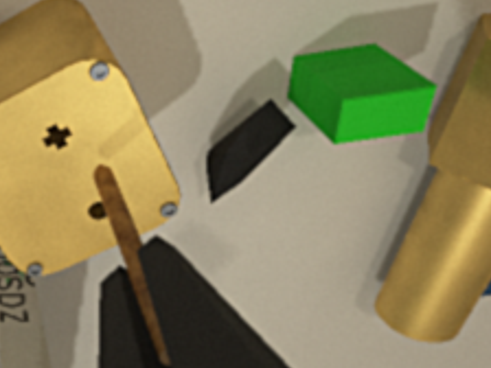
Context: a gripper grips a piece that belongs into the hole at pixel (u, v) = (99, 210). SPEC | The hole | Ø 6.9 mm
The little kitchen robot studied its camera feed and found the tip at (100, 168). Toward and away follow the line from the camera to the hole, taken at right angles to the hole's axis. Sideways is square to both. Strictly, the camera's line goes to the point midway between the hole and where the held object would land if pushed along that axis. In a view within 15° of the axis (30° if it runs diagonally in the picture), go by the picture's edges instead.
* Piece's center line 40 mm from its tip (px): (136, 260)
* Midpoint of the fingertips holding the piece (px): (135, 261)
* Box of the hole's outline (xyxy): [87, 201, 111, 219]
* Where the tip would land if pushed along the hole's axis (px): (96, 159)

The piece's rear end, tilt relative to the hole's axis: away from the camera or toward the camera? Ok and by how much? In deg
0°

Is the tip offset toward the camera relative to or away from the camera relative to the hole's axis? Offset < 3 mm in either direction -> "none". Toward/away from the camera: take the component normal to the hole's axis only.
Toward

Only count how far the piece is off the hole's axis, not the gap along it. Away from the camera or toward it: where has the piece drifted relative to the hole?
Toward it
